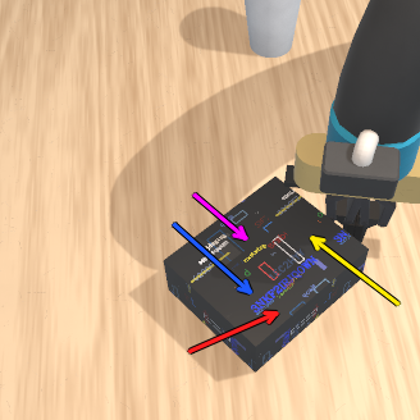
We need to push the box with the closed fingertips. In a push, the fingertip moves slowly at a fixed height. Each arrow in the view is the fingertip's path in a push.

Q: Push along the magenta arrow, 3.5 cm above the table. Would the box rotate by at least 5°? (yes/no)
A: no
